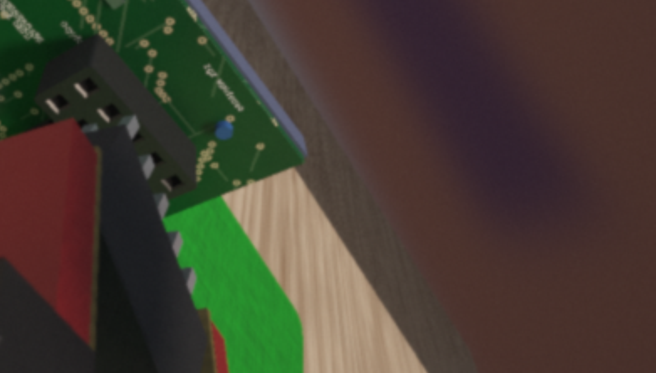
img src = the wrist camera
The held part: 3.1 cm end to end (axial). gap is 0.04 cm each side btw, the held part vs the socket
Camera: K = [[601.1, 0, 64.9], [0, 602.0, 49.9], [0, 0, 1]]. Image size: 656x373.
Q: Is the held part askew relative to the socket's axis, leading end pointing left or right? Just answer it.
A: right
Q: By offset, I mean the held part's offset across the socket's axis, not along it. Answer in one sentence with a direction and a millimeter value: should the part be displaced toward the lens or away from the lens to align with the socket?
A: It should be displaced 5.1 mm away from the lens.
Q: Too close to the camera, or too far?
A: Too close.
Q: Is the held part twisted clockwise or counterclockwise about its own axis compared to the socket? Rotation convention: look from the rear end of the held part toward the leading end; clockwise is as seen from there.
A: clockwise
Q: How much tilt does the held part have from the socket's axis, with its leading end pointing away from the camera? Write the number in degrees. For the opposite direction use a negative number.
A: +12
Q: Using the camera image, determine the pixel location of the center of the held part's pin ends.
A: [140, 202]
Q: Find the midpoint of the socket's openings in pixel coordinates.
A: [117, 144]
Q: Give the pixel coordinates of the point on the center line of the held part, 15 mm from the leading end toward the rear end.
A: [116, 250]
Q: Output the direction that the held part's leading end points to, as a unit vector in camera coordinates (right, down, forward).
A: [0.38, -0.32, 0.87]
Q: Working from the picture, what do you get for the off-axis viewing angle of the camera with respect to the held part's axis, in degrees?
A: 36
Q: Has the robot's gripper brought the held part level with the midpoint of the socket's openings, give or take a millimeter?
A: no
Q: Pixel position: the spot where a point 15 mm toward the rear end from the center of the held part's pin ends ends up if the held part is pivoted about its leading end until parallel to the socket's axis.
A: [135, 269]
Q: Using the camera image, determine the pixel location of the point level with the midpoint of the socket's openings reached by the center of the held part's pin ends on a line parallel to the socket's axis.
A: [146, 130]
